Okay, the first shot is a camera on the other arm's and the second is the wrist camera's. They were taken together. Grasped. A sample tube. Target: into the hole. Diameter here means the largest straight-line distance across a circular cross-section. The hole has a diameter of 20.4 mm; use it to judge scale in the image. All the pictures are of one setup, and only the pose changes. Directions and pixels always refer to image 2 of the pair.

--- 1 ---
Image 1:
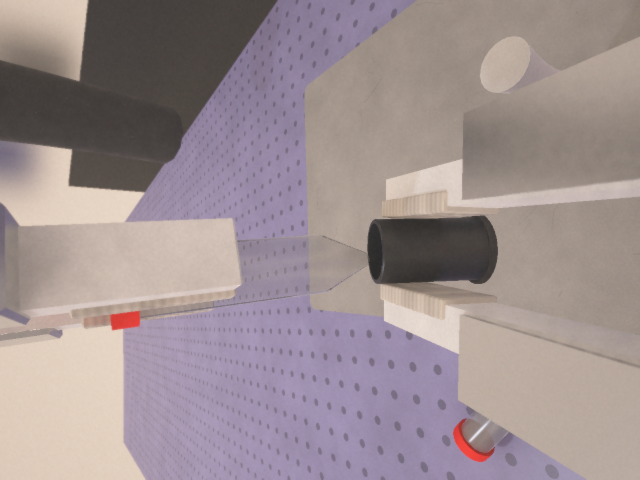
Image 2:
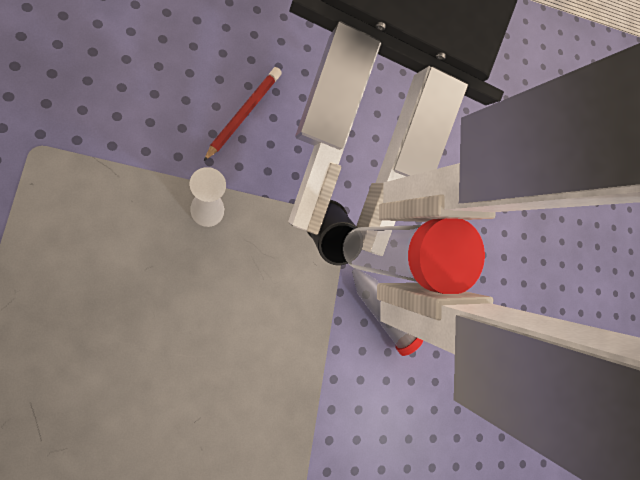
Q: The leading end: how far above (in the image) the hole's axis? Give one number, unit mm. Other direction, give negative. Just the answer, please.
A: -0.3
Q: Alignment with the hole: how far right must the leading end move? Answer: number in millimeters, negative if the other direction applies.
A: -2.7
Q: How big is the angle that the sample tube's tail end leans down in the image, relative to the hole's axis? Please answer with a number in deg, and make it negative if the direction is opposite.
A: -18
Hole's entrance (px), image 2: (341, 244)

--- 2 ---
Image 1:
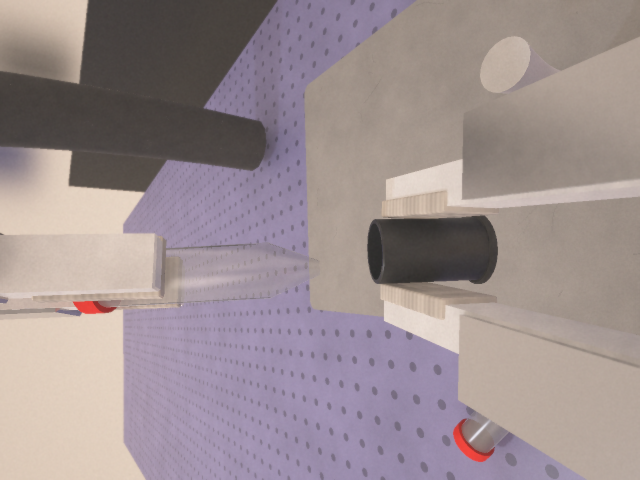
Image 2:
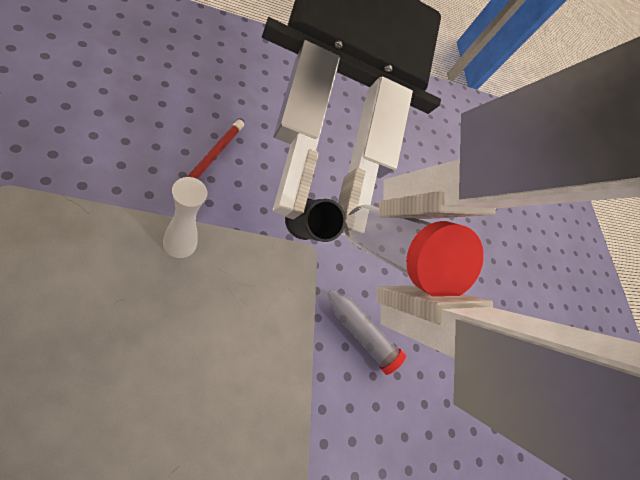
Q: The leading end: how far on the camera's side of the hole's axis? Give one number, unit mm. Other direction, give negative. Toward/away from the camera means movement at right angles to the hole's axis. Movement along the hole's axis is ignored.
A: -5.3
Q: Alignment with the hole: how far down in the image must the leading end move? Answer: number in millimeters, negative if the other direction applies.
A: 1.1
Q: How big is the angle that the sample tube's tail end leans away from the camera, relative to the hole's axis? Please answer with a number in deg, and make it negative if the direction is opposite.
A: 0
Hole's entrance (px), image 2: (325, 220)

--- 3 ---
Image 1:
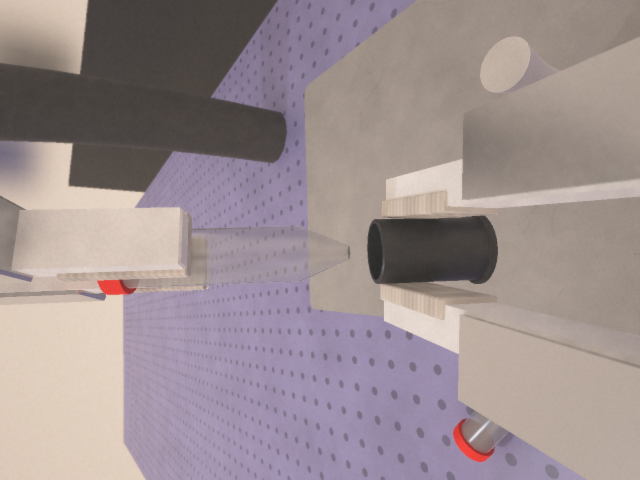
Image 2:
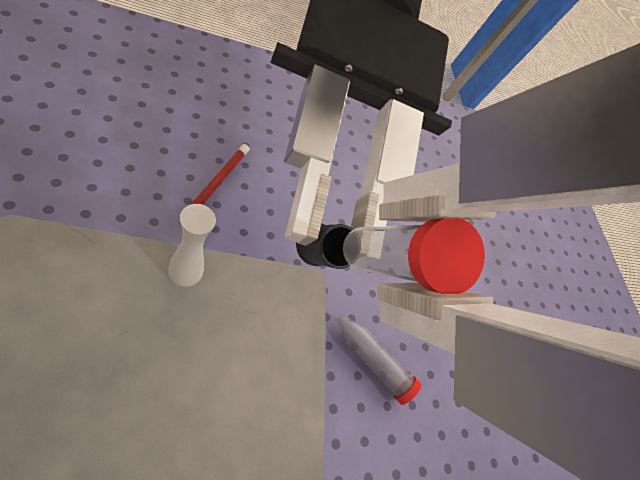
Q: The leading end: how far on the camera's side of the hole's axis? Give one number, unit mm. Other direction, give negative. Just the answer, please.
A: 0.0
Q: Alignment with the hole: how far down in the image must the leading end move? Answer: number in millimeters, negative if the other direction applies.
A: 0.0
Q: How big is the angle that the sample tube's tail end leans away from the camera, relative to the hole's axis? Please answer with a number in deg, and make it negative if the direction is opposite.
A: 0
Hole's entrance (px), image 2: (340, 246)

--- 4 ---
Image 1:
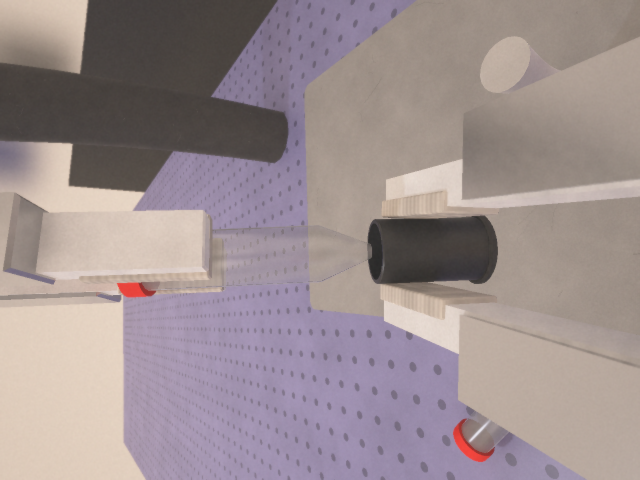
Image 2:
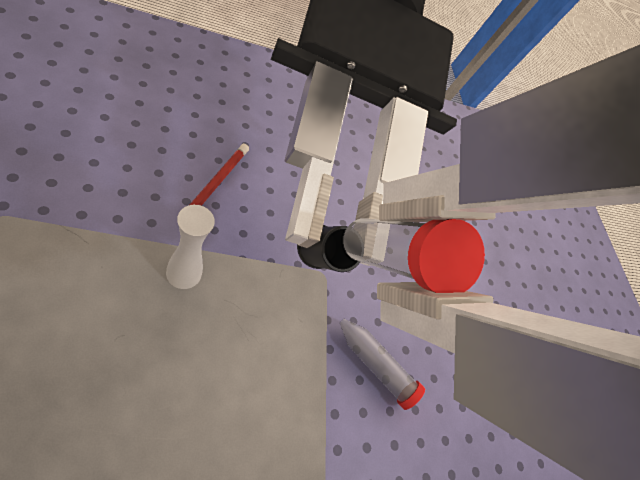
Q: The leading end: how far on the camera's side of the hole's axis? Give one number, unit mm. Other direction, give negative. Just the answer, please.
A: -1.0
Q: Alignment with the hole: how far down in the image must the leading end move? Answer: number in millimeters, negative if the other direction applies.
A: 6.3
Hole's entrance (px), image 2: (343, 249)

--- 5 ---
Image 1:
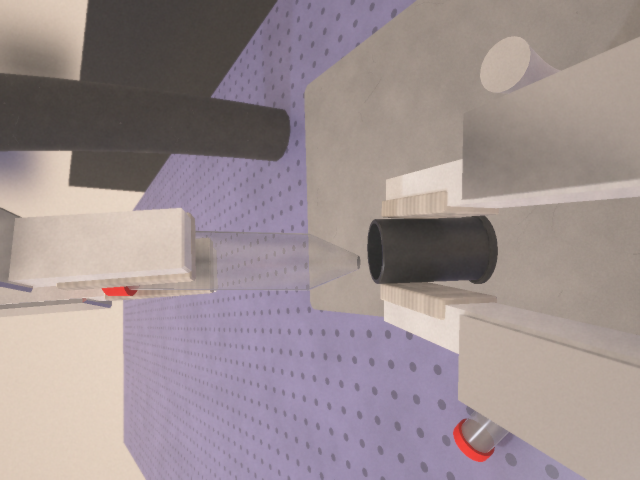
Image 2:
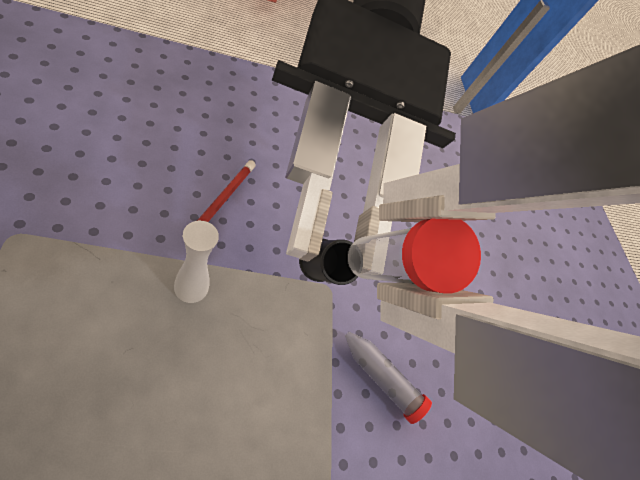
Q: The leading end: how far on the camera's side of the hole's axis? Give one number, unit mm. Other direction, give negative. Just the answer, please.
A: -4.1
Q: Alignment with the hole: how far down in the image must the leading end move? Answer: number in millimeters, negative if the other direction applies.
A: 2.5
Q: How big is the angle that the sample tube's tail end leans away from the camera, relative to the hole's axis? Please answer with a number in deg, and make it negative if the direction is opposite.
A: -2
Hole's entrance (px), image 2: (342, 262)
